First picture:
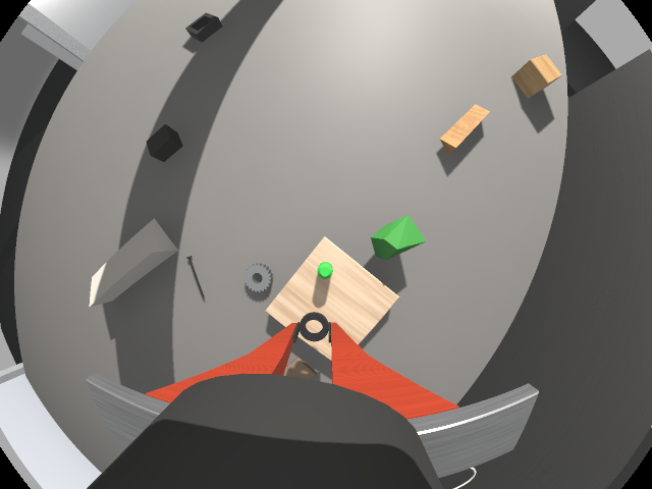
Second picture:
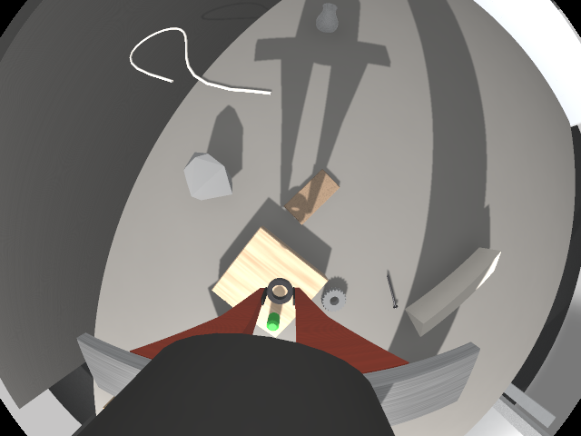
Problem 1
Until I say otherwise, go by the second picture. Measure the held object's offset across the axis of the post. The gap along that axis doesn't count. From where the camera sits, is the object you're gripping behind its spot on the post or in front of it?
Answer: In front
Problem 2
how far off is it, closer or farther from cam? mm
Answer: closer, 35 mm
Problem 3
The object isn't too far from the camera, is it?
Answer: No, it isn't.
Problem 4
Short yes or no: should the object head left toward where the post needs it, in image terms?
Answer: Yes
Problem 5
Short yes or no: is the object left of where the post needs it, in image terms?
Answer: No
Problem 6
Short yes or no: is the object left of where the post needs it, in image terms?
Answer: No
